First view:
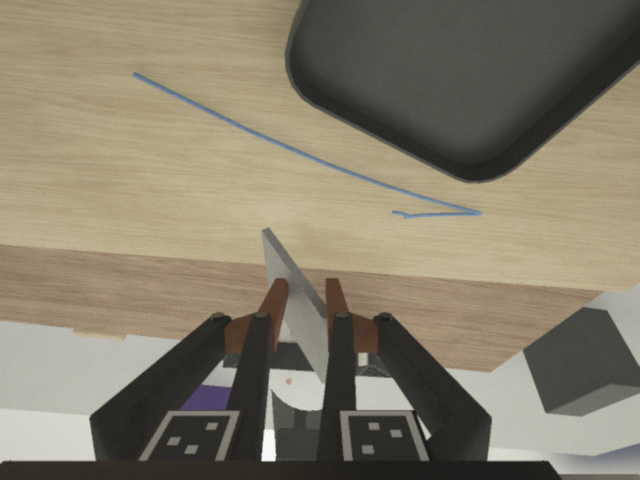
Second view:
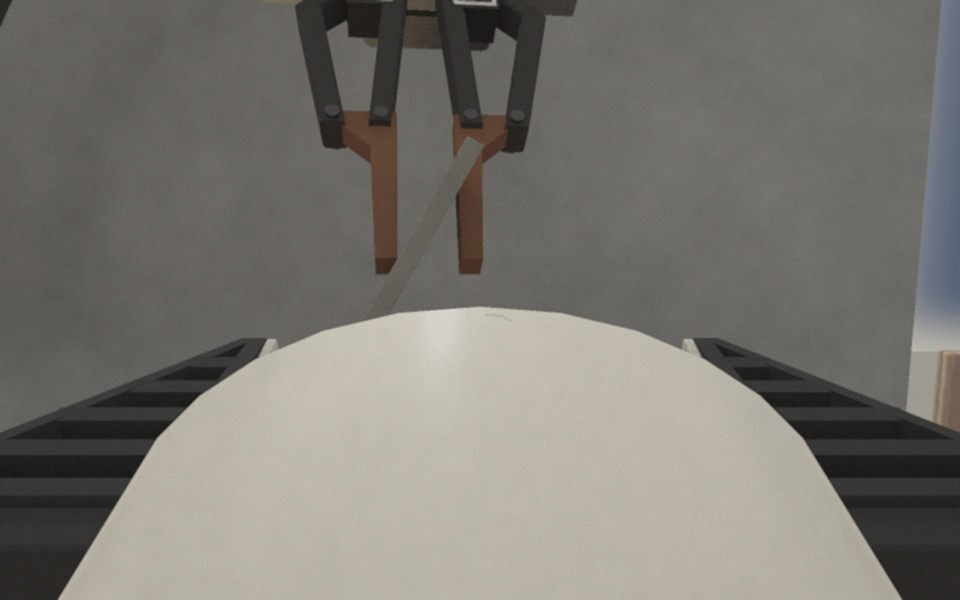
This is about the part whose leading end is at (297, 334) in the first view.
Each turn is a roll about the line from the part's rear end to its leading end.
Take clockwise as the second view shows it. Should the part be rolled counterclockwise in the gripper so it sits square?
yes
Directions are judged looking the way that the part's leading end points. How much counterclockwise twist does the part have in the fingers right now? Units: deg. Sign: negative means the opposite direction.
29.4
